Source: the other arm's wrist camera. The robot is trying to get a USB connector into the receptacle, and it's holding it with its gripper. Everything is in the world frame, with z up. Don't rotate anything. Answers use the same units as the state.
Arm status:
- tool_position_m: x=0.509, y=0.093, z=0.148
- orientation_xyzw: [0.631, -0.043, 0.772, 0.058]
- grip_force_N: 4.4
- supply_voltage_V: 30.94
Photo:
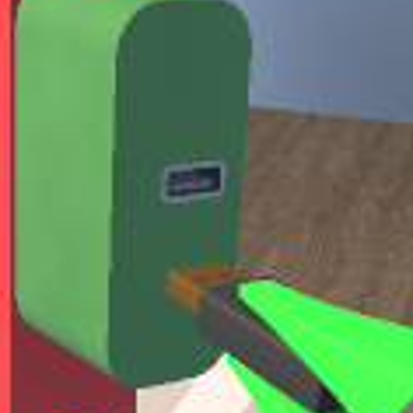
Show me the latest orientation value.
[0.631, -0.043, 0.772, 0.058]
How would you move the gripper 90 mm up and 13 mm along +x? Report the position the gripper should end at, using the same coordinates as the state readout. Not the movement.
x=0.522, y=0.093, z=0.238
